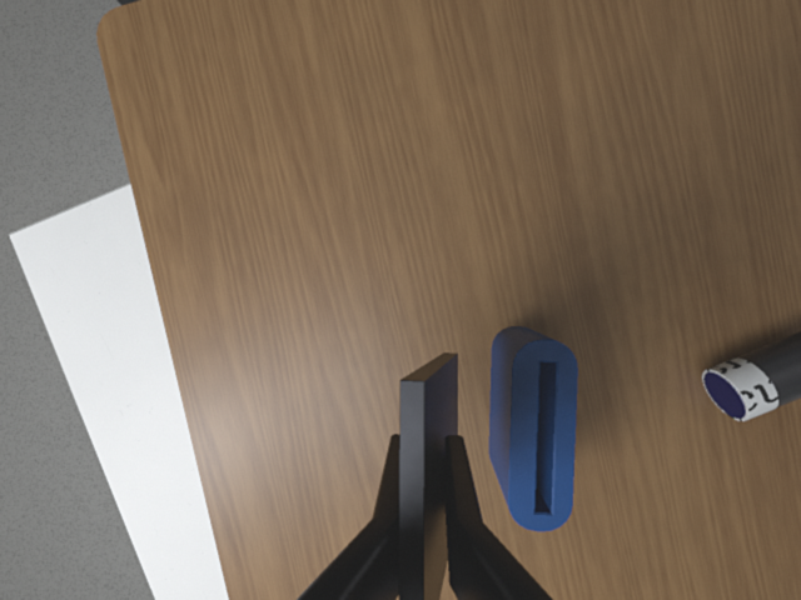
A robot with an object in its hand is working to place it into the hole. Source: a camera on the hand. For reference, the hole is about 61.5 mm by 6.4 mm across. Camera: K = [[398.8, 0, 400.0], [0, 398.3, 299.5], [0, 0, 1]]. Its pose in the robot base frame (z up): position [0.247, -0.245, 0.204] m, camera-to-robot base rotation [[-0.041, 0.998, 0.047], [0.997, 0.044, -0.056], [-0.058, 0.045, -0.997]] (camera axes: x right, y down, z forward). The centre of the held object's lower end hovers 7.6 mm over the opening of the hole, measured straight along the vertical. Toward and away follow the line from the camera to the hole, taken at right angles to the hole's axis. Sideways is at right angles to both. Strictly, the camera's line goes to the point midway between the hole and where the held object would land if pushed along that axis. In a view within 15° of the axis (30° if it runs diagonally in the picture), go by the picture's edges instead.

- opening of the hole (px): (546, 438)
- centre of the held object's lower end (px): (450, 431)
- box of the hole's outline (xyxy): [535, 362, 557, 513]
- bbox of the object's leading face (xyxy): [443, 352, 458, 512]
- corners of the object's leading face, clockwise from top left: (443, 352), (458, 353), (458, 512), (443, 510)
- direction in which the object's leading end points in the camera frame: [0.24, 0.04, 0.97]
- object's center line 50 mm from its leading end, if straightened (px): (464, 503)
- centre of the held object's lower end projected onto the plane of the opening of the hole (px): (449, 424)
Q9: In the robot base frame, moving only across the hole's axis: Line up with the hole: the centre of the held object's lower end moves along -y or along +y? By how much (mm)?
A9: +y, 39 mm
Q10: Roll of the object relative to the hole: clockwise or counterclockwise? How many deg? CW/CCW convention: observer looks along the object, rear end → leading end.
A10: counterclockwise, 1°
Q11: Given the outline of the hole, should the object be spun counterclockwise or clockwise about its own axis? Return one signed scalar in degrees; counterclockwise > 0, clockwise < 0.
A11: -1
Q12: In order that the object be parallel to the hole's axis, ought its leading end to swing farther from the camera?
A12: no
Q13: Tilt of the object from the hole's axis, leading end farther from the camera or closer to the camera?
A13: farther
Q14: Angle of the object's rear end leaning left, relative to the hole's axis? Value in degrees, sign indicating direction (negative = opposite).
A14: 7
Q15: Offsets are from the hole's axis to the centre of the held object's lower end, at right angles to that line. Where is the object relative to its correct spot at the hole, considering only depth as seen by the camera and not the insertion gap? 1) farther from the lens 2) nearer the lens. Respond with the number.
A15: 2
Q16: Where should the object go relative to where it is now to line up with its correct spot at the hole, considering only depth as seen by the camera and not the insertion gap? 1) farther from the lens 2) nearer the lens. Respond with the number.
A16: 1
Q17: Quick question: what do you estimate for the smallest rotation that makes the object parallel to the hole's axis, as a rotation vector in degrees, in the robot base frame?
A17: [-11, 5, 0]
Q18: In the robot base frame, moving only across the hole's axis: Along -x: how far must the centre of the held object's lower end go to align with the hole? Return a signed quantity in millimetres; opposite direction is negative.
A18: -3
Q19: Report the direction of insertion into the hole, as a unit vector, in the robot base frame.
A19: [0.00, 0.00, -1.00]
